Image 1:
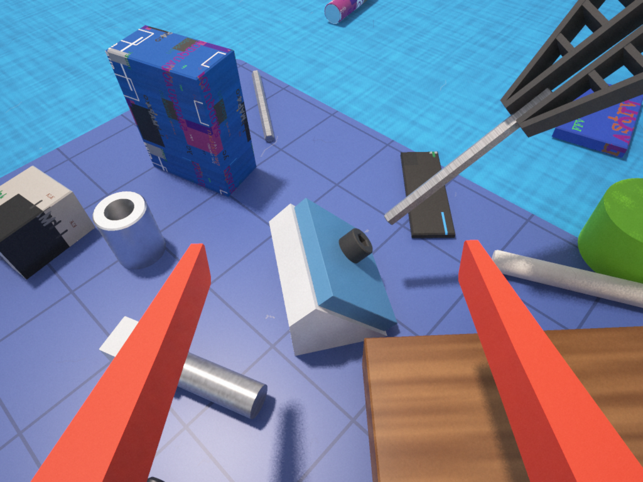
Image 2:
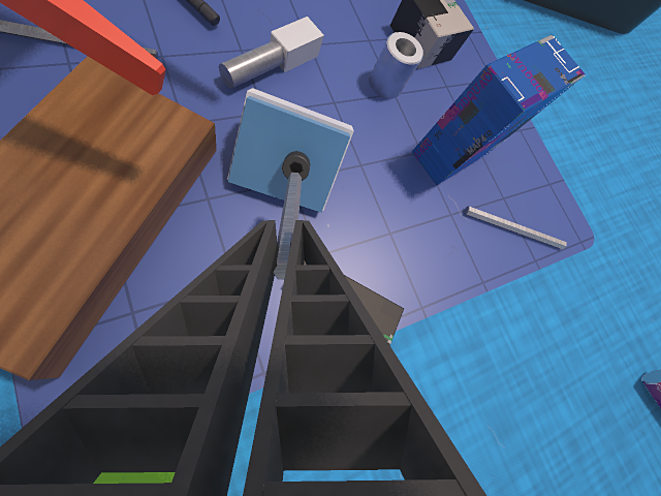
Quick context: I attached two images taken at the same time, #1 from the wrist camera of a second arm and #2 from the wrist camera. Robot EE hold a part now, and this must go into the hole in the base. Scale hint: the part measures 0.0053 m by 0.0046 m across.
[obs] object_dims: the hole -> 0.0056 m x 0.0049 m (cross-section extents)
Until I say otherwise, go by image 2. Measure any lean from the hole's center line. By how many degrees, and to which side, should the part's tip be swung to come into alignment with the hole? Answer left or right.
2 degrees, right
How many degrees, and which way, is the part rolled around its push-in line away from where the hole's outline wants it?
20° counterclockwise.
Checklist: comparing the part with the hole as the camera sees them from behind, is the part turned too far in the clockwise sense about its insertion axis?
No
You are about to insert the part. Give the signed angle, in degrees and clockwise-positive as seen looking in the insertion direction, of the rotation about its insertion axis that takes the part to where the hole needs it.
+20°
